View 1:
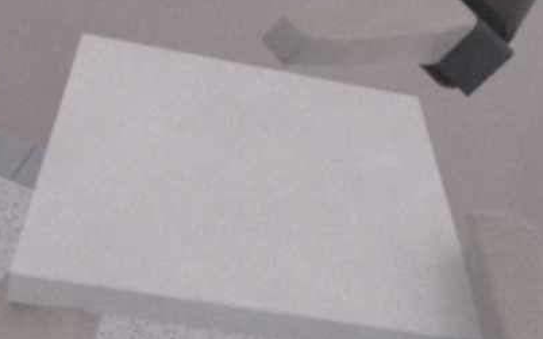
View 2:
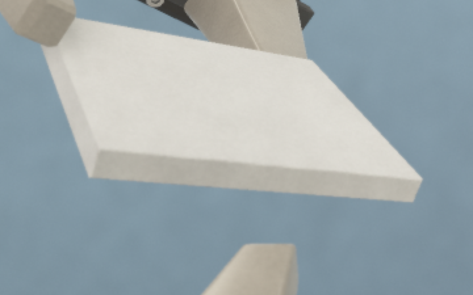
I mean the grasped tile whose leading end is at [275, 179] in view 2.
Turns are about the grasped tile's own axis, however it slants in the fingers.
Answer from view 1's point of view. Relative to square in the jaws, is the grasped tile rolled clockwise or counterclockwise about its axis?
Clockwise
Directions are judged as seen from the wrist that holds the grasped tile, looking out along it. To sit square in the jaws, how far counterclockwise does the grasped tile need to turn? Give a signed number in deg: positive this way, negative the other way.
15
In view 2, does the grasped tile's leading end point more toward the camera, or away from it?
Toward
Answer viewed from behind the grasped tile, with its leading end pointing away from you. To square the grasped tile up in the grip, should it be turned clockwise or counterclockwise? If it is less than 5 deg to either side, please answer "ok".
Counterclockwise
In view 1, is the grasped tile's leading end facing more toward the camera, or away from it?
Away
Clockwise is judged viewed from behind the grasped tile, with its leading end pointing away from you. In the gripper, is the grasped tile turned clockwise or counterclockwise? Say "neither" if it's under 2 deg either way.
Clockwise
